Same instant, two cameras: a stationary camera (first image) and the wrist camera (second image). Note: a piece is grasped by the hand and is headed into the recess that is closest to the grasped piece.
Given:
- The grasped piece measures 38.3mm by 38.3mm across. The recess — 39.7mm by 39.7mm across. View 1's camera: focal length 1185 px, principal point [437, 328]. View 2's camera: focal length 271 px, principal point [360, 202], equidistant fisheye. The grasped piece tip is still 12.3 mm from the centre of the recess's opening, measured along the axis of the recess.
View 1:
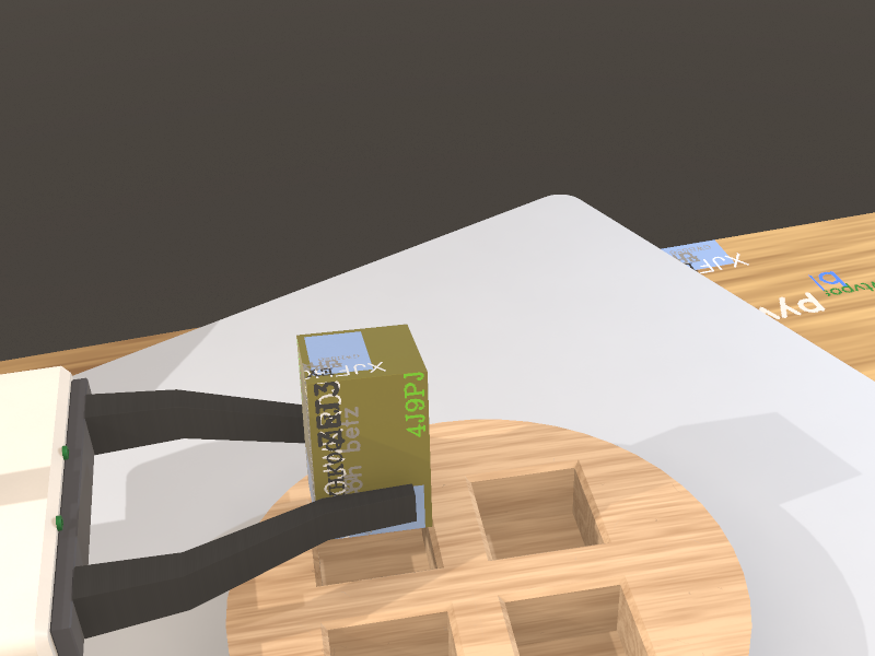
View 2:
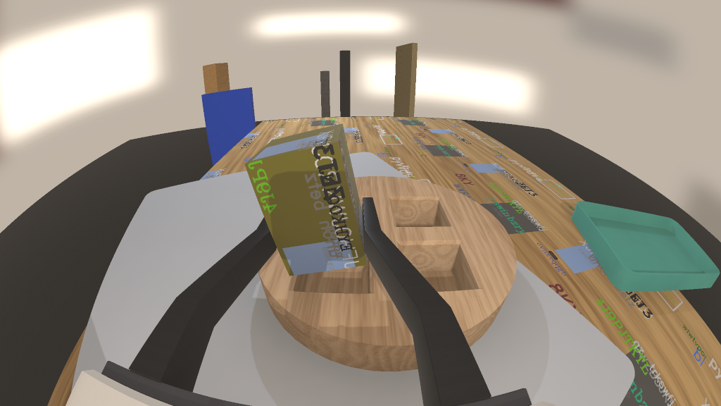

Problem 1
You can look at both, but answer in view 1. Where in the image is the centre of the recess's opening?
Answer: [372, 531]

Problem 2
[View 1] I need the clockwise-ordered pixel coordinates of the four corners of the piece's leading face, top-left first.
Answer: [308, 482], [413, 469], [432, 526], [318, 541]

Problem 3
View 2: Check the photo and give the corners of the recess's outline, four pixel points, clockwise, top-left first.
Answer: [305, 241], [368, 242], [370, 290], [292, 288]

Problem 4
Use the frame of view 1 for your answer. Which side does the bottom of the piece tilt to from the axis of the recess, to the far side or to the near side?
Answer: near side

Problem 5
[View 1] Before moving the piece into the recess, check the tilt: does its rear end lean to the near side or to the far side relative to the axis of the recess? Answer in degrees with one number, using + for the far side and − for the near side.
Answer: +12

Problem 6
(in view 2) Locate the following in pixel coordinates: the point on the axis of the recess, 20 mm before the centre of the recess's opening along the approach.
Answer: [332, 235]

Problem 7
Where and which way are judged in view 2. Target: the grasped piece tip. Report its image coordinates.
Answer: [330, 247]

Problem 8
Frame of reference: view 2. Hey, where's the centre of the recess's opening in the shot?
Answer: [333, 263]

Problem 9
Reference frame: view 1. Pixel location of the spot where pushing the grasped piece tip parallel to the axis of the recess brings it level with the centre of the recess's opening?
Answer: [370, 529]

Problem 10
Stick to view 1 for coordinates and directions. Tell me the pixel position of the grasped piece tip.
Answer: [368, 503]

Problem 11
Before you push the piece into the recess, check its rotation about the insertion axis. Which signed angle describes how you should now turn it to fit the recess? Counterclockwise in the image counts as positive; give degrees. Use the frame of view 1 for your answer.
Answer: -2°

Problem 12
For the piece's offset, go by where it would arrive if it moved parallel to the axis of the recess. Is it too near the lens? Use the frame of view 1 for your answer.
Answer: No

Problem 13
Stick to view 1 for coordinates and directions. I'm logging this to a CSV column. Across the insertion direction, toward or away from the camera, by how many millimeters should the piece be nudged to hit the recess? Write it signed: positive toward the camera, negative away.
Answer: 1.4

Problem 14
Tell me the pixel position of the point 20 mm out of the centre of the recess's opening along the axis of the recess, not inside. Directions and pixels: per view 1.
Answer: [368, 490]

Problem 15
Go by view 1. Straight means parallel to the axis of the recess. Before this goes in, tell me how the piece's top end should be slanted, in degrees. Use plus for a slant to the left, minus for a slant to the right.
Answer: +2°

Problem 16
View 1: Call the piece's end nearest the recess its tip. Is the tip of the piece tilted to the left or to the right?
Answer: The tip is tilted to the left.

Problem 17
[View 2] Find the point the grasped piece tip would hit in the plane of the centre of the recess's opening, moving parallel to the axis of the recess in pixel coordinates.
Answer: [331, 264]

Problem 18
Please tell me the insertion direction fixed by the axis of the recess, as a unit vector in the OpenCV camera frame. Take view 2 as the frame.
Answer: [-0.01, 0.87, 0.49]

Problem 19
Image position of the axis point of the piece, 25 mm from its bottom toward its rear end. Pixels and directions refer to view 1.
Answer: [364, 441]

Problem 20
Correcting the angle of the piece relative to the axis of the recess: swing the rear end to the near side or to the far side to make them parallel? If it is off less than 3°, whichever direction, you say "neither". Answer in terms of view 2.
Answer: near side

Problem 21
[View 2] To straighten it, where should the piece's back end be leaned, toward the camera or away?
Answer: It should be leaned toward the camera.
